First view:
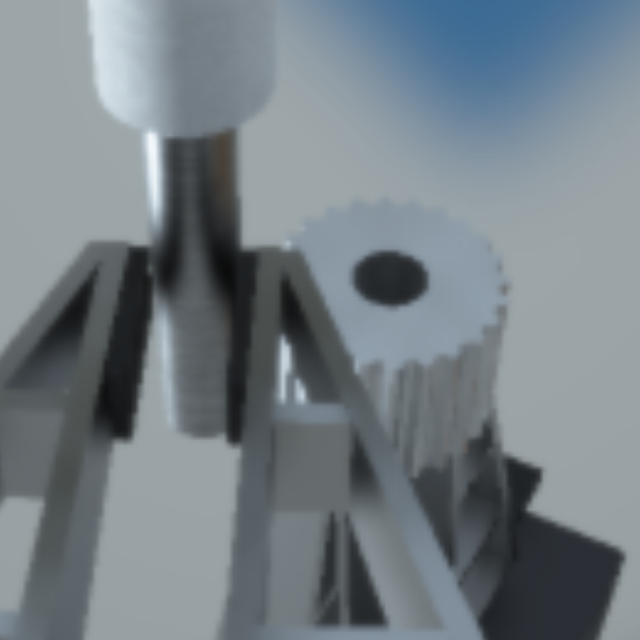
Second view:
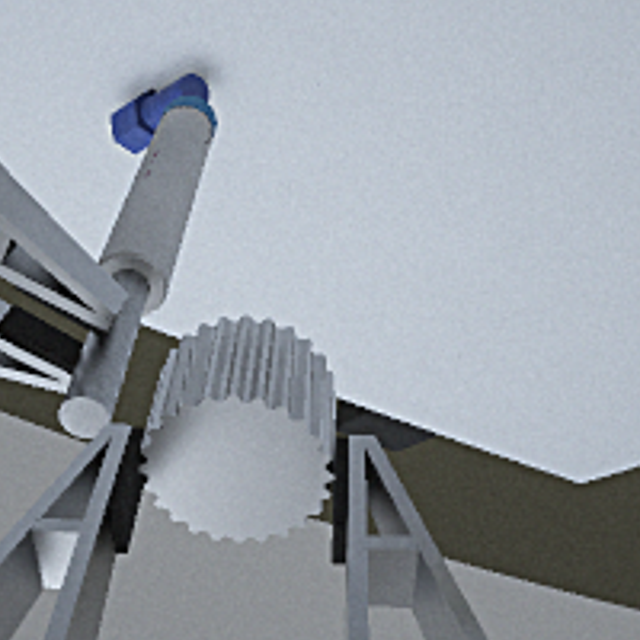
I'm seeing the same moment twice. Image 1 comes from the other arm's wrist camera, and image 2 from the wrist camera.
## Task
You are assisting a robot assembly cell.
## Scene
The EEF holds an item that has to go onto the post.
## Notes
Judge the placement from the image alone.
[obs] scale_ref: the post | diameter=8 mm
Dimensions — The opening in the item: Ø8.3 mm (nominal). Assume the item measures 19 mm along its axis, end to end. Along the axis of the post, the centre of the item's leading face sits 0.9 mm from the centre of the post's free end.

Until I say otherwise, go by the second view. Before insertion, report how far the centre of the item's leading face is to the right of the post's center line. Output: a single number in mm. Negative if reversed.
+22.8
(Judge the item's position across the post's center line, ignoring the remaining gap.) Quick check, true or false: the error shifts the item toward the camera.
True
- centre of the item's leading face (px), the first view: (390, 278)
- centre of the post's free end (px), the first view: (204, 406)
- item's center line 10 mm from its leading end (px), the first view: (384, 341)
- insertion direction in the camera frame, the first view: [0.02, -0.81, -0.59]
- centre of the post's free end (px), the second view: (84, 418)
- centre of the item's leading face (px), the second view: (247, 389)
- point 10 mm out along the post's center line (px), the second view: (70, 459)
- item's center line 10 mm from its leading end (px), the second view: (241, 432)
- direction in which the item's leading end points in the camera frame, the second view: [0.01, -0.48, 0.88]
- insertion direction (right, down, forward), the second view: [0.00, -0.47, 0.88]
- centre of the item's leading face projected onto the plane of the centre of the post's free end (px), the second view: (248, 386)
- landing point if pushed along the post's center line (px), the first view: (390, 272)
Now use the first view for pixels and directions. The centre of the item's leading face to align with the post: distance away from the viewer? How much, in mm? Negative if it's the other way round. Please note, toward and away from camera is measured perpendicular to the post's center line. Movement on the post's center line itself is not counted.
-18.6
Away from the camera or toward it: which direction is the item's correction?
Toward the camera.
